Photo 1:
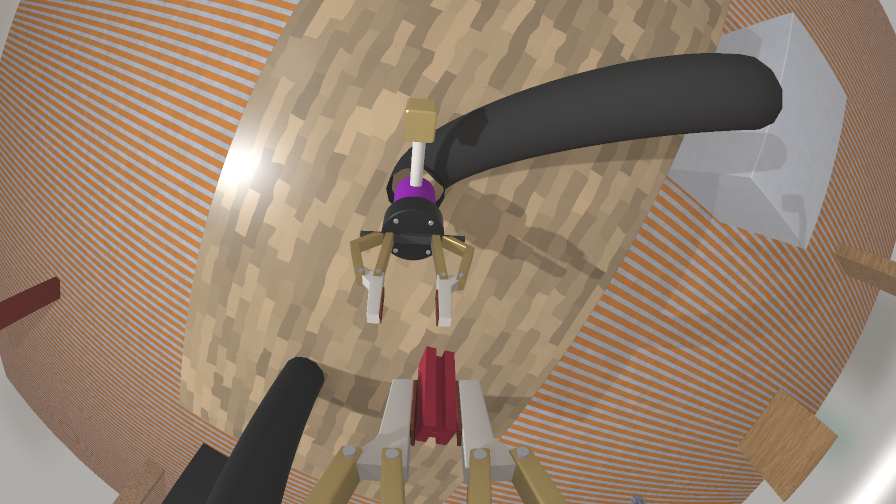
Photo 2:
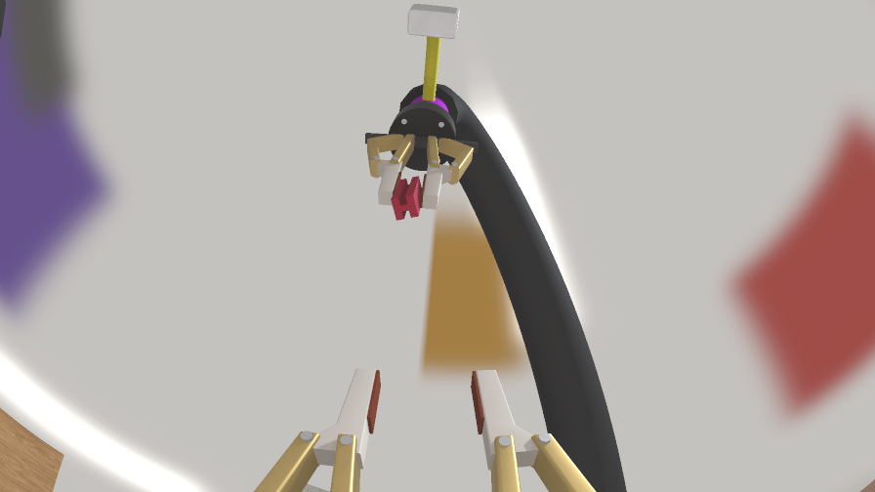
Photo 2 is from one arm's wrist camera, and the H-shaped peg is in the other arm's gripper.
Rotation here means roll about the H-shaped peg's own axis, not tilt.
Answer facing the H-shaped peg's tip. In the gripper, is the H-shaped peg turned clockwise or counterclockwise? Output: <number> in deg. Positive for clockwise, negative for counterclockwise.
-17.3
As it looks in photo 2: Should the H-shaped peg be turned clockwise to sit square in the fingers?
yes
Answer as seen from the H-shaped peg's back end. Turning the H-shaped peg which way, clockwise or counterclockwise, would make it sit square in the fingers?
counterclockwise
